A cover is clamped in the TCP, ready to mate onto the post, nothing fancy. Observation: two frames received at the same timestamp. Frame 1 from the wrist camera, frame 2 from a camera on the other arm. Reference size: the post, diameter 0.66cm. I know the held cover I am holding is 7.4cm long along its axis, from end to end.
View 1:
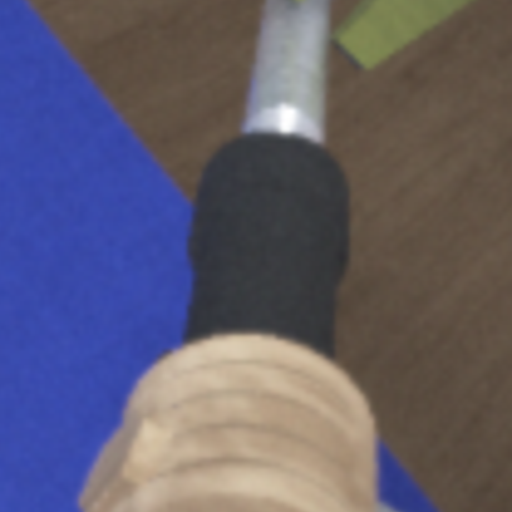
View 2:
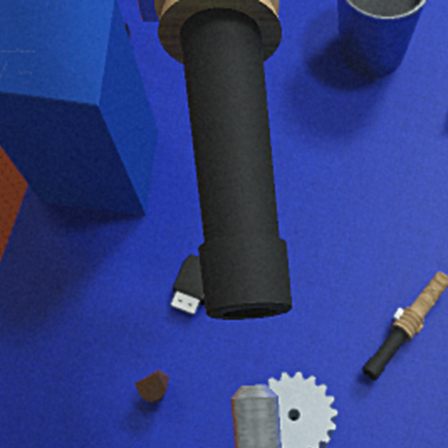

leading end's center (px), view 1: [273, 199]
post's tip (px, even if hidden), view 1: [281, 153]
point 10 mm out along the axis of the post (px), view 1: [275, 205]
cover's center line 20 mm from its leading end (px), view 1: [259, 340]
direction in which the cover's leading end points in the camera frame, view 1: [0.02, -0.58, 0.81]
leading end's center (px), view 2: [249, 313]
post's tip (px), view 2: [253, 385]
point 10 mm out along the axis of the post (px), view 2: [247, 307]
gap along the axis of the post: 9.3 mm
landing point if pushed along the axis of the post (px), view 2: [255, 385]
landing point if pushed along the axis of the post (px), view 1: [279, 151]
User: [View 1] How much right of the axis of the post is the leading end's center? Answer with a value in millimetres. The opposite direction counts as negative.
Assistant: -0.2
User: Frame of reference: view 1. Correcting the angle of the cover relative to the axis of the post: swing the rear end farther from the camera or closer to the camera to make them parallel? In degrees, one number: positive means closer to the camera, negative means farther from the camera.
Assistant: 3
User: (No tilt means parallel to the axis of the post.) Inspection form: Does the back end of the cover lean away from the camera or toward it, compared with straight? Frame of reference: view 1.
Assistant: The back end leans 3° away from the camera.
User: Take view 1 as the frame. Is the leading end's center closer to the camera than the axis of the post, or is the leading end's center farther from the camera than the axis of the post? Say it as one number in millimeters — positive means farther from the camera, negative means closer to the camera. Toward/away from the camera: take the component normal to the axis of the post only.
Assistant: -0.1
